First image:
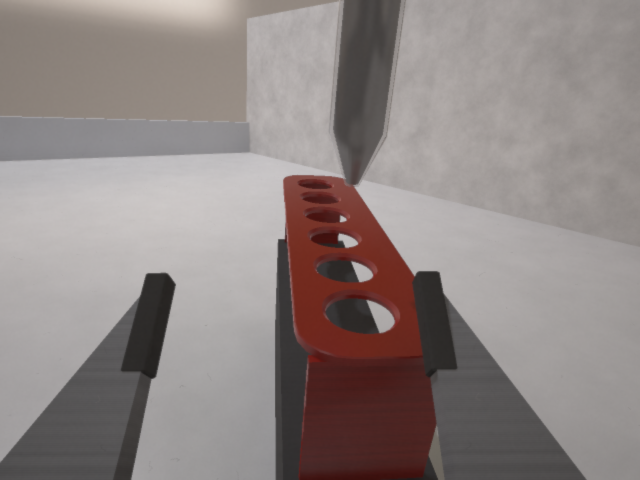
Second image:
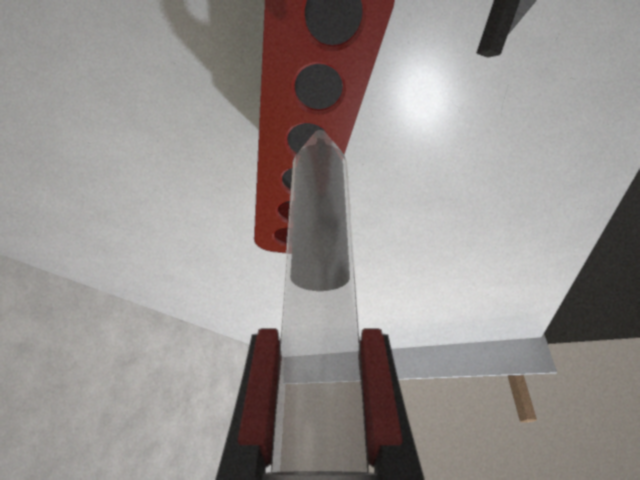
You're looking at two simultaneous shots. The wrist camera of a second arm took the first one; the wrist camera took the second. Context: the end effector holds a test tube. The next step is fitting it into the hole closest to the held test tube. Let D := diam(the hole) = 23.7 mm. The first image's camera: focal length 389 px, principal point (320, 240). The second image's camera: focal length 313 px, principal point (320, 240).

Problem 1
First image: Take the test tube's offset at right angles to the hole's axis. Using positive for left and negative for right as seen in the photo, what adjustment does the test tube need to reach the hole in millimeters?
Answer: -1 mm
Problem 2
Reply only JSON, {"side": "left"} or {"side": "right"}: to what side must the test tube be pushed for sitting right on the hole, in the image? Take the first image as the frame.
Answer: {"side": "right"}
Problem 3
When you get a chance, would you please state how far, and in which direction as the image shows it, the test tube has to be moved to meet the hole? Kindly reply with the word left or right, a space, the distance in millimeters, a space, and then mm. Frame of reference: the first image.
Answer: right 1 mm
